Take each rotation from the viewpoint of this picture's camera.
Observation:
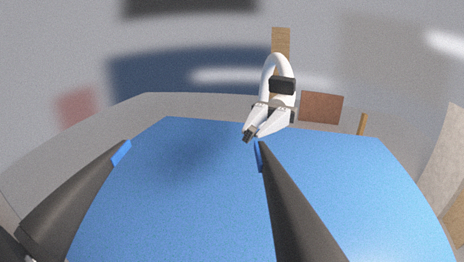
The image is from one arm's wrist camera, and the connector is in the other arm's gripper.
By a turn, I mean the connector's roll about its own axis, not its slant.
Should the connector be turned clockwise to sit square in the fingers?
no
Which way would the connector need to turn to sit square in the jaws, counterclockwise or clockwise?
counterclockwise
